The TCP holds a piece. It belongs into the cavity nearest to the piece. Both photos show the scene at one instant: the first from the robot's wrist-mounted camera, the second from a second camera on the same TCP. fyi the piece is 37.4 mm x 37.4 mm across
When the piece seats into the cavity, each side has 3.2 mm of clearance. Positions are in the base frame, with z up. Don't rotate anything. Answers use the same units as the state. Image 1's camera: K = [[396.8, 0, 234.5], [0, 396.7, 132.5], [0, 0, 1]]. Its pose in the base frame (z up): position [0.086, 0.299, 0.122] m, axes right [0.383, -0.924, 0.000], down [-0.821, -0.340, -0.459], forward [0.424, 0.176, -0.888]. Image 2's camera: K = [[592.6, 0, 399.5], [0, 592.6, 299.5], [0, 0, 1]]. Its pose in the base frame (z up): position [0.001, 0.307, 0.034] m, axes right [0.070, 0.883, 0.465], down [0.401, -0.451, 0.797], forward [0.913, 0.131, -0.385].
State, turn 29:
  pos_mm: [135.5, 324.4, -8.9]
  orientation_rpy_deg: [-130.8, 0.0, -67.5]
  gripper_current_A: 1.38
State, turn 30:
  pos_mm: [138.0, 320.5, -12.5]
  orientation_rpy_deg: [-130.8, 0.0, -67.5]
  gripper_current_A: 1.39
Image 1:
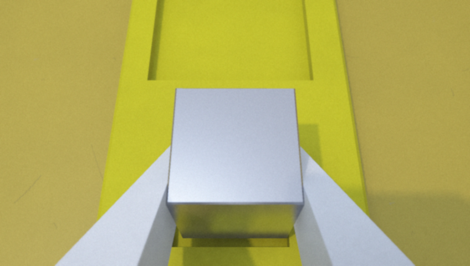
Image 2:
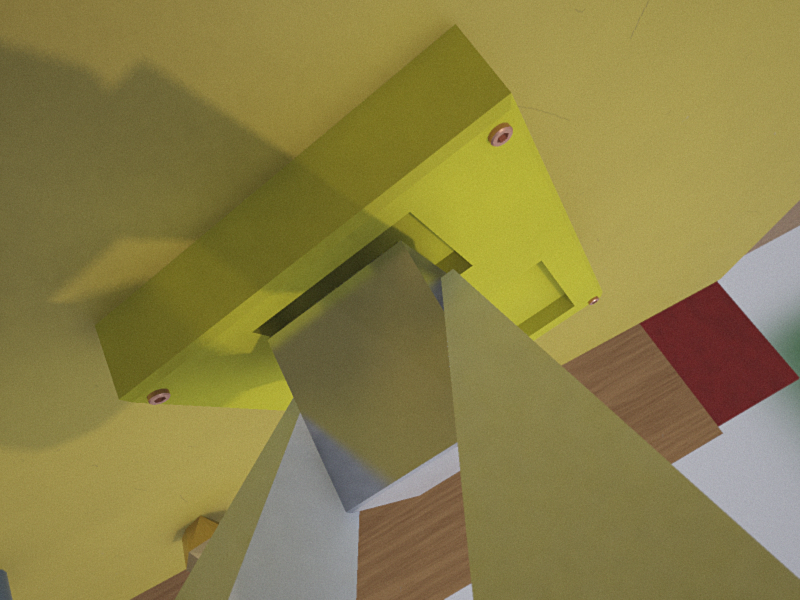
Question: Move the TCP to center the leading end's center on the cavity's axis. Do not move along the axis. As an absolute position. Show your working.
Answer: Now at [138.0, 320.5, -12.5]
Move by [-0.2, 2.0, 0.0]
x: 138.0 - 0.2 = 137.8
y: 320.5 + 2.0 = 322.5
z: -12.5 + 0.0 = -12.5
=> [137.8, 322.5, -12.5]

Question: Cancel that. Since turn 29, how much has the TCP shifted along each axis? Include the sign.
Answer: [2.5, -3.9, -3.6]

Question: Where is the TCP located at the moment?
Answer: [138.0, 320.5, -12.5]
